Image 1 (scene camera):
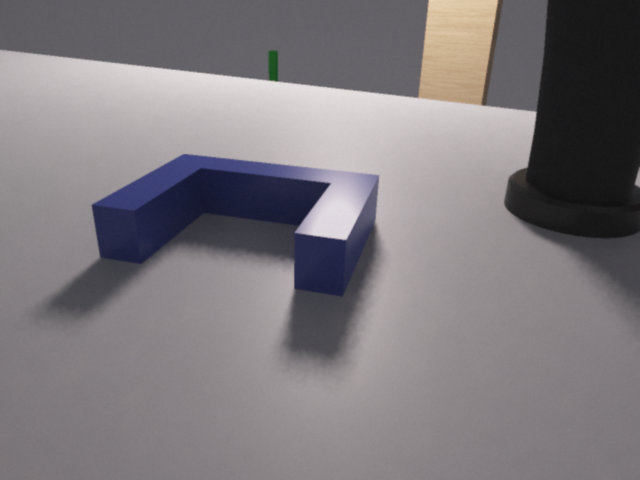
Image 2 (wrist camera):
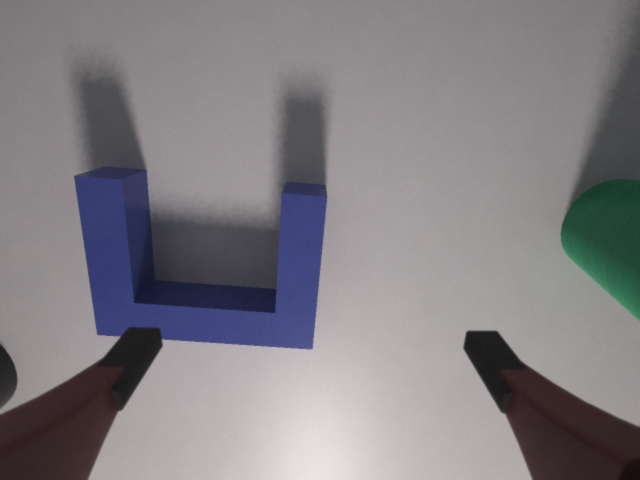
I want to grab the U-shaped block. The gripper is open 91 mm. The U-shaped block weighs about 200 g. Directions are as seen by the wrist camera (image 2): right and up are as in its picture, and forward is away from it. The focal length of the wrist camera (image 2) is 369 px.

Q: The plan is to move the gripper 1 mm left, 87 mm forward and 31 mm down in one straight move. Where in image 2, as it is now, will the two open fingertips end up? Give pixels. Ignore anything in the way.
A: (229, 351) and (398, 352)

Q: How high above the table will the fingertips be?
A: 62 mm

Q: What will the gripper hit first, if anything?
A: Nothing
